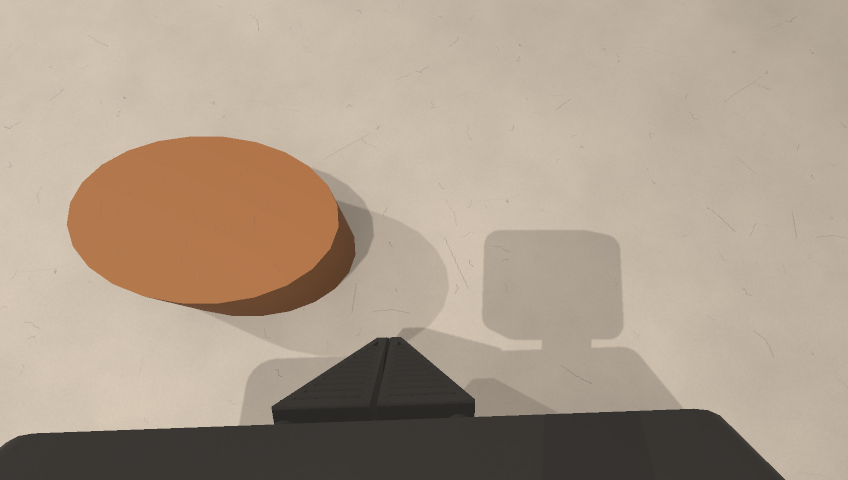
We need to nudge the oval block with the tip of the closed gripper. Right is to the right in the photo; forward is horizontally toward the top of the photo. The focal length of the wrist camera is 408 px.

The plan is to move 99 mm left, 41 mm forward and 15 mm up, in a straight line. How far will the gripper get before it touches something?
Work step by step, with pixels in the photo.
Path of the gripper's tip: (389, 353) to (76, 219)
Height above the table: 28 mm to 43 mm
After 39 mm, a finger hits the oval block at (265, 293).
Answer: About 39 mm

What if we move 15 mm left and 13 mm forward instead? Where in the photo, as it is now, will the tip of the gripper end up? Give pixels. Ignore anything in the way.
(345, 311)

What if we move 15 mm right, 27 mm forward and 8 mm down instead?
(435, 276)
